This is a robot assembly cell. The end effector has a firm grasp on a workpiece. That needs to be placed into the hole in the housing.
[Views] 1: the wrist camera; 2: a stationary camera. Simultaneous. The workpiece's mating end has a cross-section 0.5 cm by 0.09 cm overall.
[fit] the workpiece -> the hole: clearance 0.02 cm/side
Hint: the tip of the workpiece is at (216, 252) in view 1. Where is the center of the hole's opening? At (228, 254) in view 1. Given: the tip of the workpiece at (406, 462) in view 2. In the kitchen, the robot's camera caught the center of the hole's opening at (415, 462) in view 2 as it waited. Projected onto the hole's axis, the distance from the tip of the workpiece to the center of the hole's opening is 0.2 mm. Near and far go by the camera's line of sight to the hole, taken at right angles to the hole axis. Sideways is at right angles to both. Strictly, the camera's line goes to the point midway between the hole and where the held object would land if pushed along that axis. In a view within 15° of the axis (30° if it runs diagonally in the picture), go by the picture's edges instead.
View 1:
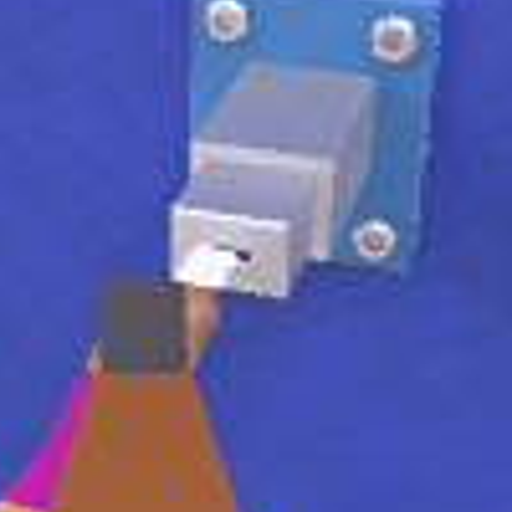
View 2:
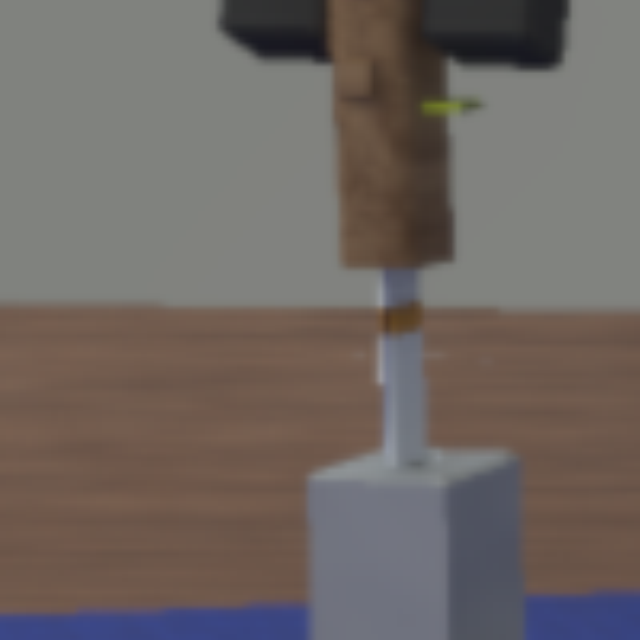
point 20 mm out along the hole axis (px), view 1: (175, 345)
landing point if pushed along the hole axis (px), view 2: (406, 464)
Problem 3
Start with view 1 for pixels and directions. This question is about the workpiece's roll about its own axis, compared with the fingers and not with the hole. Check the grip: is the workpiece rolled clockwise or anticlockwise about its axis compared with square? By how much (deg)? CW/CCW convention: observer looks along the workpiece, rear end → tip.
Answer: Hard to tell from this view: probably between 9.0° clockwise and 19.0° anticlockwise. I'd look again from closer, or from another side.
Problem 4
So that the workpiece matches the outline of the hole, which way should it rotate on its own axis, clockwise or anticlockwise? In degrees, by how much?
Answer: Unclear from this view: probably between 13.0° clockwise and 16.0° anticlockwise. A closer look or another angle would help.
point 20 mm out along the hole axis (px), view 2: (410, 158)
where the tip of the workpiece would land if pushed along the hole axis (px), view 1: (217, 252)
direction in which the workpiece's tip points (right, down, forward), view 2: [0.01, 0.97, 0.22]
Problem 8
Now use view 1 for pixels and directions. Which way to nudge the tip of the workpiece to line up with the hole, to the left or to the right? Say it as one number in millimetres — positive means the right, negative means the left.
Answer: 1.2
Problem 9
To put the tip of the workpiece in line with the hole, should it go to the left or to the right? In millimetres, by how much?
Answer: right, 1.2 mm
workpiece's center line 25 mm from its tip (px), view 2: (390, 80)
